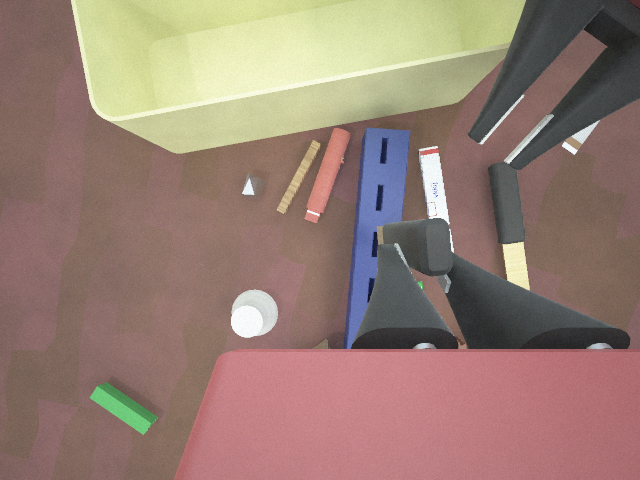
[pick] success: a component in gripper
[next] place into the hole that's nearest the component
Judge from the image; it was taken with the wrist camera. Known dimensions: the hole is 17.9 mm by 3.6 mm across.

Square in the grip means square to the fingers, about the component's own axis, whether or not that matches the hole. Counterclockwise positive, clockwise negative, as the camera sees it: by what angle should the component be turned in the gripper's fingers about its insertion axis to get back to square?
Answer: -6°
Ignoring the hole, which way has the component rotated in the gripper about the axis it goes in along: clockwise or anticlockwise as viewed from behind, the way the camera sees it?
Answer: anticlockwise
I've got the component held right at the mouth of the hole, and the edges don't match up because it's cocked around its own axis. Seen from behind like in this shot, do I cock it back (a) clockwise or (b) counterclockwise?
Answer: a
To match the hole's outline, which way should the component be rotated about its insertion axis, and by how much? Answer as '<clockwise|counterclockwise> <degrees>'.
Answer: clockwise 11
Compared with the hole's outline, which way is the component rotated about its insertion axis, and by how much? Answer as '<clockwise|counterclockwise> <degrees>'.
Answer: counterclockwise 11
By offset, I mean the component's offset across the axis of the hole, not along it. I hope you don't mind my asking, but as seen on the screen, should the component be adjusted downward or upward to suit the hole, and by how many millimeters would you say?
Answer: Downward, 5.2 mm
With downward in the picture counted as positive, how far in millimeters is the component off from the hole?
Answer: -5.2 mm
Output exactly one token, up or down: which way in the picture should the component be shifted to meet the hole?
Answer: down
